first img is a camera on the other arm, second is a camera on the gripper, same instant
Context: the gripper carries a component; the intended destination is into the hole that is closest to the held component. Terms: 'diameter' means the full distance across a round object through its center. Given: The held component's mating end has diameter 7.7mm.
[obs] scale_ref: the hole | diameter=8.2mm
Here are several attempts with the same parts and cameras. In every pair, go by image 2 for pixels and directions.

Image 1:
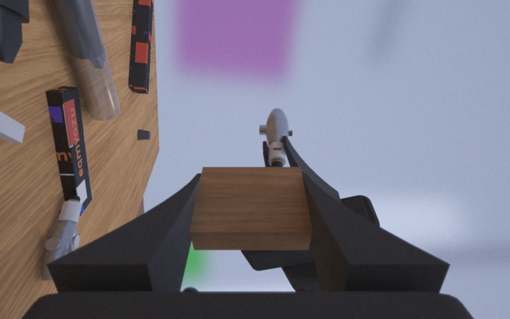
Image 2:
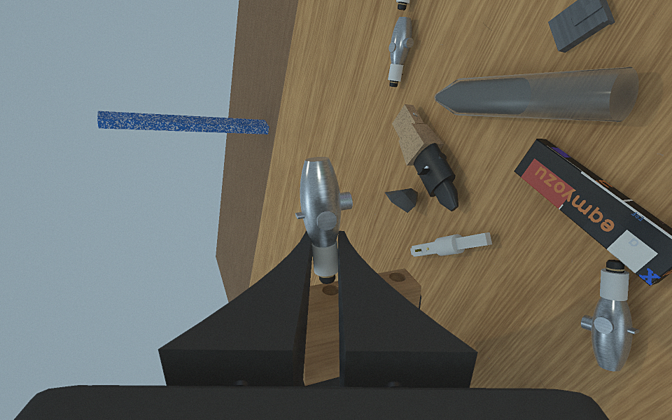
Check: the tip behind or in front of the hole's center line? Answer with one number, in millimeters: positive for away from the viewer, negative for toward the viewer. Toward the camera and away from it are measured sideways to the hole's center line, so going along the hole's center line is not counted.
-2.0
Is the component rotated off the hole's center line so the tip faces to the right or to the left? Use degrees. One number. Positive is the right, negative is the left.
5
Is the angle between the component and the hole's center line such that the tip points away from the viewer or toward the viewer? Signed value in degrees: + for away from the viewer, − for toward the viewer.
-6
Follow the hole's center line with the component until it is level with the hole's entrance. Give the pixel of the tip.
(327, 292)

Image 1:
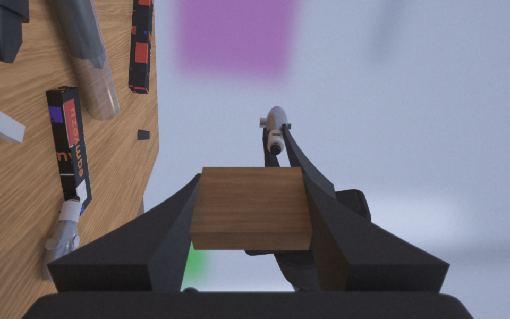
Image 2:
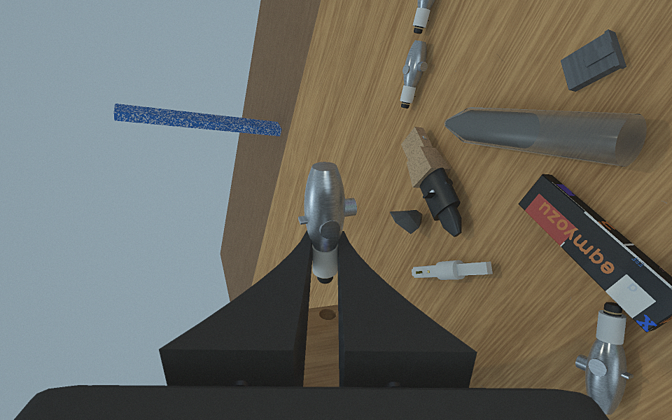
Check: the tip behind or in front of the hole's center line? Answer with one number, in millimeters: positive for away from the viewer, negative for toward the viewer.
3.0
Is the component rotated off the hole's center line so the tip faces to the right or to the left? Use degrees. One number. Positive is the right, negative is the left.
4
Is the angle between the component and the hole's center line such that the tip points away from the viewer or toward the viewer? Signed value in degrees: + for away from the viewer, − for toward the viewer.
4
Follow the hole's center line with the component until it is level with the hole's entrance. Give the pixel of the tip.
(323, 309)

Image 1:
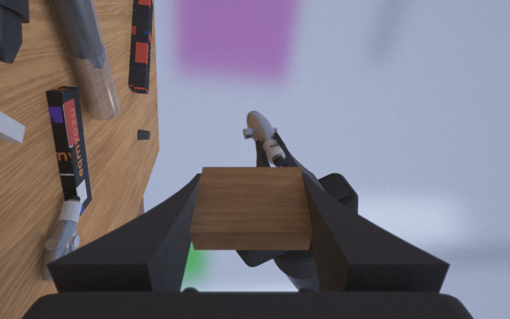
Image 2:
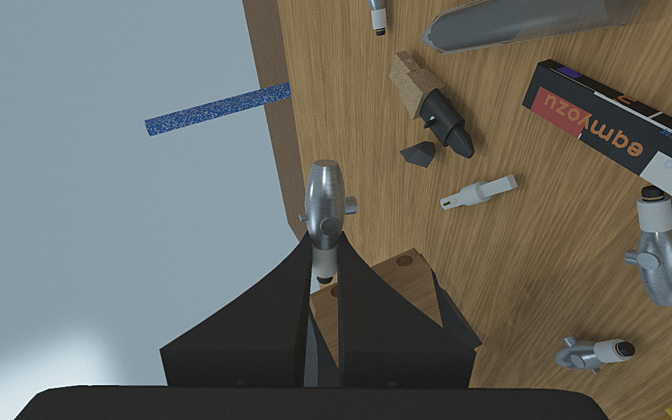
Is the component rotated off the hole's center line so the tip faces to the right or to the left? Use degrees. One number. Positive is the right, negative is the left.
-19
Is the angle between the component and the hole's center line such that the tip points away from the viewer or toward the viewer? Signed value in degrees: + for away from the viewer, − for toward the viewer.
-4
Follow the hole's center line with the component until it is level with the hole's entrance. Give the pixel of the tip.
(330, 293)
